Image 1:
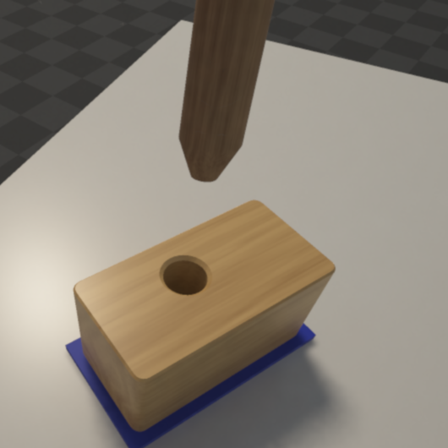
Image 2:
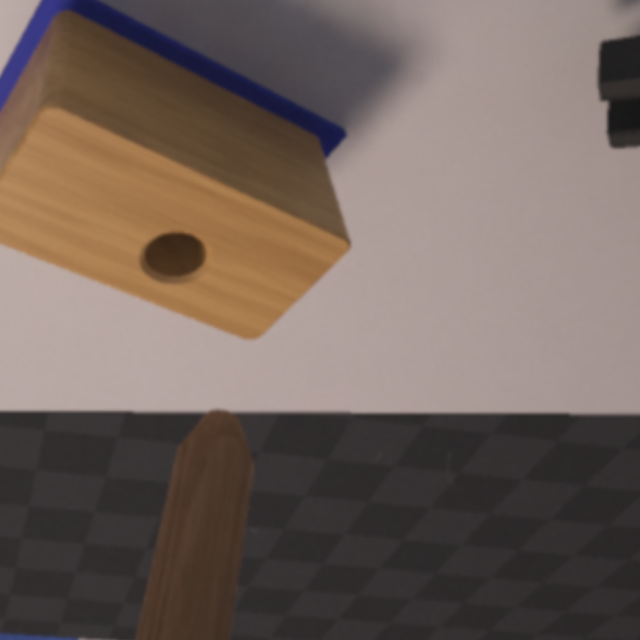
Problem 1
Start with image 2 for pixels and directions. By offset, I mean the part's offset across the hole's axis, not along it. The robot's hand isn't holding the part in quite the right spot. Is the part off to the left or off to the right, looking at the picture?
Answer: It's off to the right.

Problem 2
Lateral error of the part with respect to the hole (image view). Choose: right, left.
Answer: Right

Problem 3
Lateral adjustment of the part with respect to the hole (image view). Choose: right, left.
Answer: Left

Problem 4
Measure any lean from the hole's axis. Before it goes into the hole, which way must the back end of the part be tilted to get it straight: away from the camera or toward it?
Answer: The back end must be tilted 3° toward the camera.

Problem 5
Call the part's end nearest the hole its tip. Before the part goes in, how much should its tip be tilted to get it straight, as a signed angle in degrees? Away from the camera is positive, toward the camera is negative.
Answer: +3°

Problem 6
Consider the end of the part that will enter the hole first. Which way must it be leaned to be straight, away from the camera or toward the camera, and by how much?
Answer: Away from the camera, 3°

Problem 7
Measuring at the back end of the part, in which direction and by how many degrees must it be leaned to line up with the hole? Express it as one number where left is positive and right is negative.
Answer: -14°

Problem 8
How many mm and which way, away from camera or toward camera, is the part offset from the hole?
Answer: 1.2 mm toward the camera.

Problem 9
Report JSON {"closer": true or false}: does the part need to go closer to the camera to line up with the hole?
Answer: {"closer": false}
